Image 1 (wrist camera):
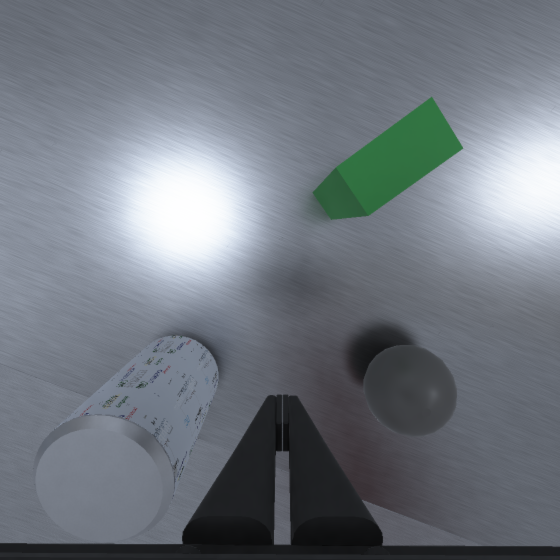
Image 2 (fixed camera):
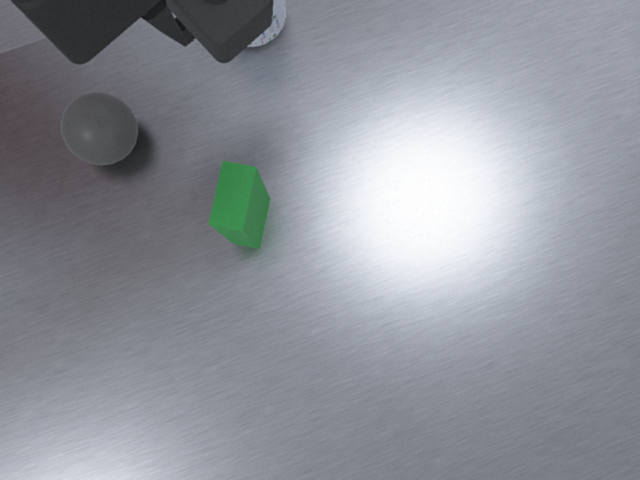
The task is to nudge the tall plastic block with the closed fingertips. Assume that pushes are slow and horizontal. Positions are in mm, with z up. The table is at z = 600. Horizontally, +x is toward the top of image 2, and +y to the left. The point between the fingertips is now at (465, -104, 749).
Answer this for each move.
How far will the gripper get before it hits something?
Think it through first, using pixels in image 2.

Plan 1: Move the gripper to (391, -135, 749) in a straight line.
Path of the gripper's tip: (186, 37) to (230, 145)
Height above the table: 149 mm to 149 mm
Nothing is in the way.
Answer: All the way
